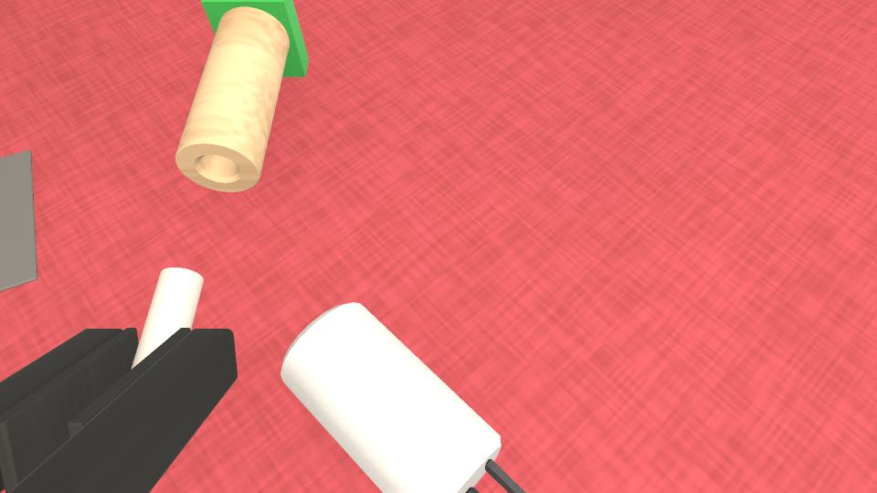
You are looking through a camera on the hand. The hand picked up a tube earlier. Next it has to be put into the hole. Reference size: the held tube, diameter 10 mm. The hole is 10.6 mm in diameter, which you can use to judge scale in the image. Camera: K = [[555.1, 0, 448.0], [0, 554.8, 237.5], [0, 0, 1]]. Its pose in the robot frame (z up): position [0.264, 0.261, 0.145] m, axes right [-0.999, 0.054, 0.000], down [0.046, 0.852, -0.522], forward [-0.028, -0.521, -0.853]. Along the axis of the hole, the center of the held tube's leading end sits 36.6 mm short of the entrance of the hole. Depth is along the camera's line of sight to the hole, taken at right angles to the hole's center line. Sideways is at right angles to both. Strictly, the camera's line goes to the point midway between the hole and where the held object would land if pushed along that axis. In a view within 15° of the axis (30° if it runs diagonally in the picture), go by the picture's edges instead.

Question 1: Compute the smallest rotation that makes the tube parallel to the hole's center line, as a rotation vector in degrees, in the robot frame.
[0, 0, 0]
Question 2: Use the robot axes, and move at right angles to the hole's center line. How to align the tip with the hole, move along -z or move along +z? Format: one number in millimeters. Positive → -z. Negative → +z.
3.1
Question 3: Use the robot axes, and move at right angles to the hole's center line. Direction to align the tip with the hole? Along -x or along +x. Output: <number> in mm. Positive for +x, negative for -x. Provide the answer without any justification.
0.1
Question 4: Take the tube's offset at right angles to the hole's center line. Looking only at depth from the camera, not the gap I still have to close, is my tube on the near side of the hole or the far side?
It's on the near side.
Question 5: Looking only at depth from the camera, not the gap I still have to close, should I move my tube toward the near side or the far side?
Toward the far side.
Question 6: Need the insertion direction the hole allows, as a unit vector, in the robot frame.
[-0.05, -1.00, 0.00]
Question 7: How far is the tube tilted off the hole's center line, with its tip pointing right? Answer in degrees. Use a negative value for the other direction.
0
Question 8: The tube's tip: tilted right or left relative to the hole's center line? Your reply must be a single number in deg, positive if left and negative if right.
0
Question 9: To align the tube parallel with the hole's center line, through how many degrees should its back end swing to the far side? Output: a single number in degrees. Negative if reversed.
0
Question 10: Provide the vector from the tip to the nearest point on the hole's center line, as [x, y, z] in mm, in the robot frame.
[0.1, 0.0, -3.1]
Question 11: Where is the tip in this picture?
(182, 276)
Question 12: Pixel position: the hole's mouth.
(218, 169)
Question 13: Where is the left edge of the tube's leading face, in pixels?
(160, 272)
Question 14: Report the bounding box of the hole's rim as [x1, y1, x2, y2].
[198, 157, 237, 180]
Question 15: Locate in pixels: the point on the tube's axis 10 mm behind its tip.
(172, 313)
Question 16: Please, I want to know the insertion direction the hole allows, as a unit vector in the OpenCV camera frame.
[0.00, -0.85, 0.52]
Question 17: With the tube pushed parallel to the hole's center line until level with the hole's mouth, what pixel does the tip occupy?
(214, 162)
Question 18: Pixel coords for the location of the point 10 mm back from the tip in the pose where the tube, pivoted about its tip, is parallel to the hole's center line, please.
(172, 313)
